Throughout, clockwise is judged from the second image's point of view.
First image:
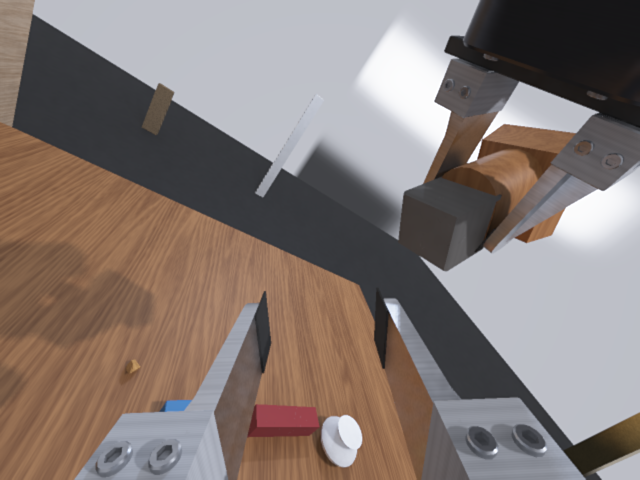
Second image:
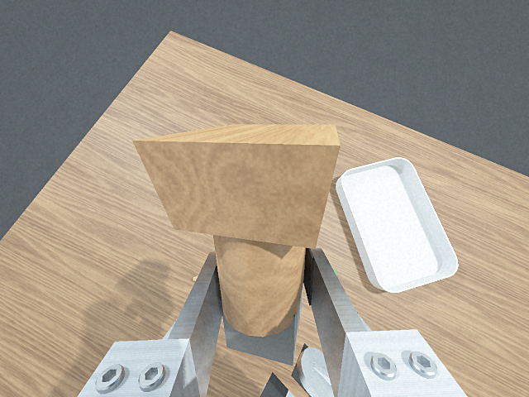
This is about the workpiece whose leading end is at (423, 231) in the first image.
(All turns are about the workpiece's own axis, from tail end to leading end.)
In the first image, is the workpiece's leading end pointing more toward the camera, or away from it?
Toward
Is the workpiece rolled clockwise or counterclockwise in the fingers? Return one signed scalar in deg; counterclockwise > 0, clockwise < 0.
-17
